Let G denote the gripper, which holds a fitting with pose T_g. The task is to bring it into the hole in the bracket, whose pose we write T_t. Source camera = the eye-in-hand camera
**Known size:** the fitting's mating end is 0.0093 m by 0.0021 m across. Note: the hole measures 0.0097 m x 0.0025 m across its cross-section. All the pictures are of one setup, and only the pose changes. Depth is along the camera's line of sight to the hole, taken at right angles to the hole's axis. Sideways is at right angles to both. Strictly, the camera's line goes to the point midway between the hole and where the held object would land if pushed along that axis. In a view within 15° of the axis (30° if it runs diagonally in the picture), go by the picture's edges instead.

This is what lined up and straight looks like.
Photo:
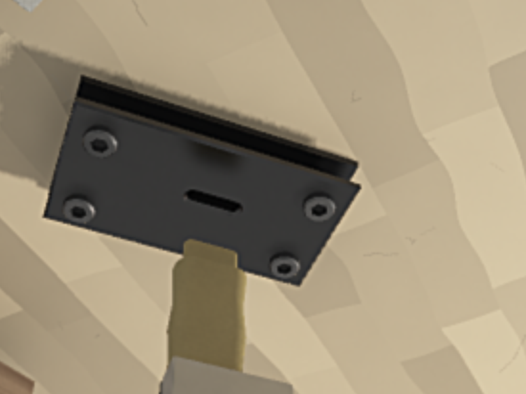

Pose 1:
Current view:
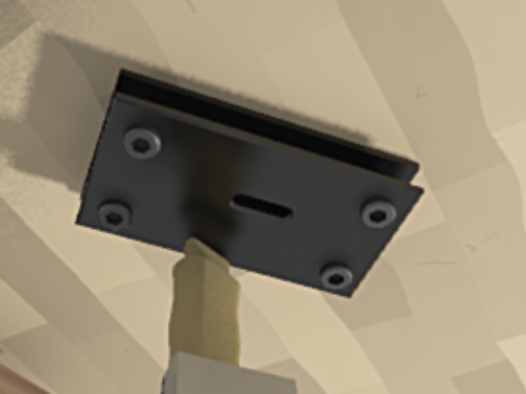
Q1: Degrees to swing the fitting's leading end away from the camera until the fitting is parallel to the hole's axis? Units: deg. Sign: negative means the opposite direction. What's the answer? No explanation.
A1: -1.2
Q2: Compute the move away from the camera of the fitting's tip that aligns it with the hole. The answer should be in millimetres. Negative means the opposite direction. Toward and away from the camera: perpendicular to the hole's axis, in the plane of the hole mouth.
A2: -9.4
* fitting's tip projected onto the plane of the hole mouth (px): (207, 249)

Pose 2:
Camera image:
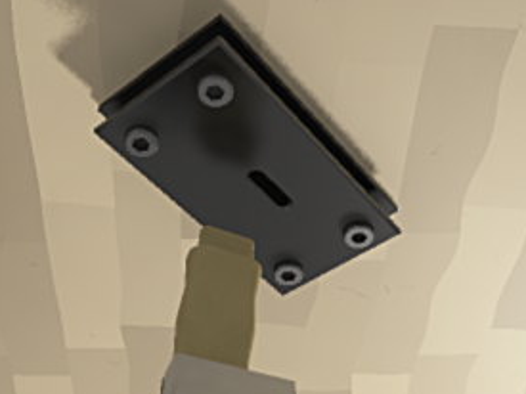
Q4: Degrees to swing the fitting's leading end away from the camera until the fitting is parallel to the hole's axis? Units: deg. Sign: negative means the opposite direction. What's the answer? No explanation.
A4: 3.9
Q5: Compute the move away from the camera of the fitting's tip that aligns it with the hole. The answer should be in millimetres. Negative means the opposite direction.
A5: -1.0
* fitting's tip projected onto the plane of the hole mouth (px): (228, 195)

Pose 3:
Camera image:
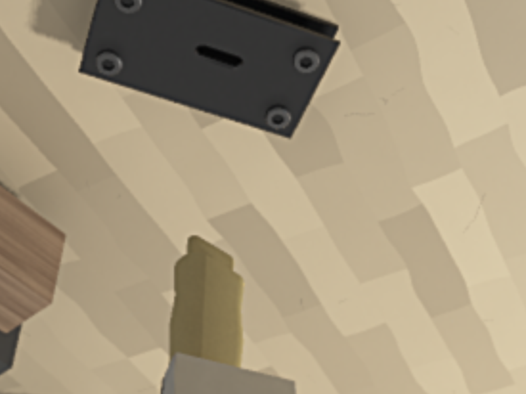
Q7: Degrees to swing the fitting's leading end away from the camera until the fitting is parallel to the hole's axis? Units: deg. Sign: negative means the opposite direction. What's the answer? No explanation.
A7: 0.0
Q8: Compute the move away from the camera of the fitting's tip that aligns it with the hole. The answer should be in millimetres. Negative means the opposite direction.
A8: 2.3
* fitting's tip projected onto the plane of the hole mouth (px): (220, 48)

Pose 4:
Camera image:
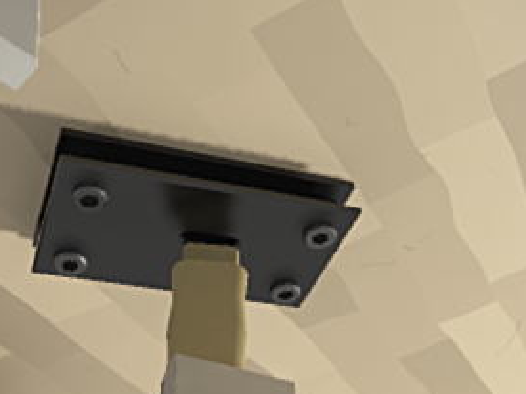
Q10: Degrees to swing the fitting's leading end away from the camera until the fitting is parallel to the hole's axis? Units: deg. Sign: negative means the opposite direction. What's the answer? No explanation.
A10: -5.0
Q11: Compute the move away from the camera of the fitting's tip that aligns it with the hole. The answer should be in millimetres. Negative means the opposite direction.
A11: 0.1
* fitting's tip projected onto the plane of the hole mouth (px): (209, 241)

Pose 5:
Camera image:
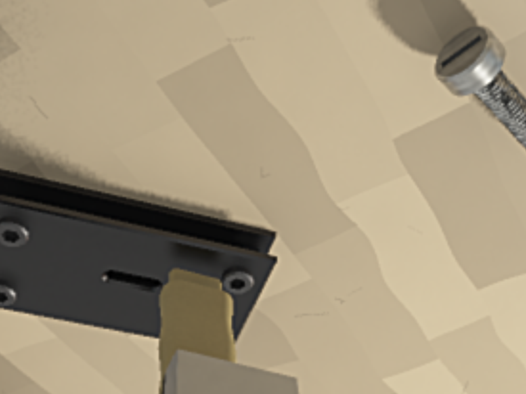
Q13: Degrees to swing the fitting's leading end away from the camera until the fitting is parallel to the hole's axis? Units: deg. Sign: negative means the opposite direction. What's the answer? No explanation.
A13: -9.3
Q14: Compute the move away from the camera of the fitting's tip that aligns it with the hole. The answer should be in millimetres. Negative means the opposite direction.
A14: 4.3
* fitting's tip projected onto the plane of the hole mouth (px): (195, 268)

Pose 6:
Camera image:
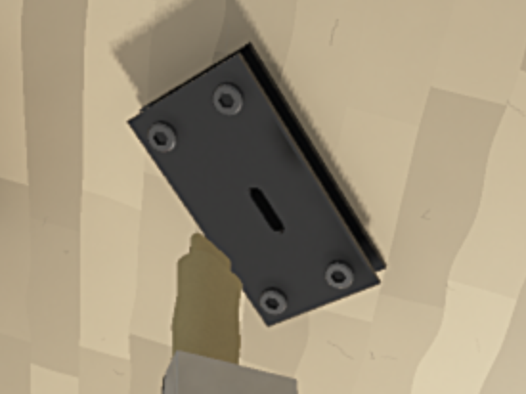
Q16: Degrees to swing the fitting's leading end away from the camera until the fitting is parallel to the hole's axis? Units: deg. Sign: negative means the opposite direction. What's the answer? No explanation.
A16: 4.3
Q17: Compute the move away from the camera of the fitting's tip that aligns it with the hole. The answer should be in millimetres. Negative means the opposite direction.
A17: 2.4
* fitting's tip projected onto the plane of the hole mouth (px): (251, 189)

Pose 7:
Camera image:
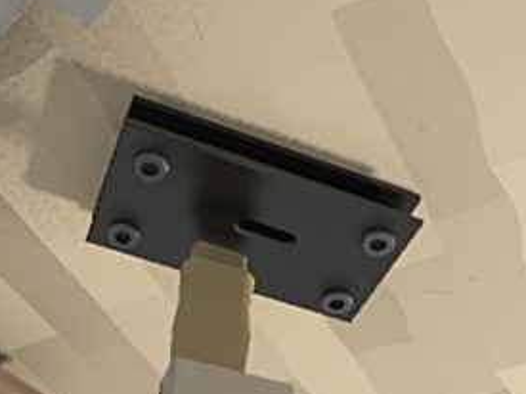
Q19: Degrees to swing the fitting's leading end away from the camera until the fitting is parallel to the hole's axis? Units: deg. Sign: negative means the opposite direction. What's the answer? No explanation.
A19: 0.0
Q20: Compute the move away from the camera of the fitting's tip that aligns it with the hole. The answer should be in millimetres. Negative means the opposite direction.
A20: -3.5
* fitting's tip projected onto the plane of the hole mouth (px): (220, 244)
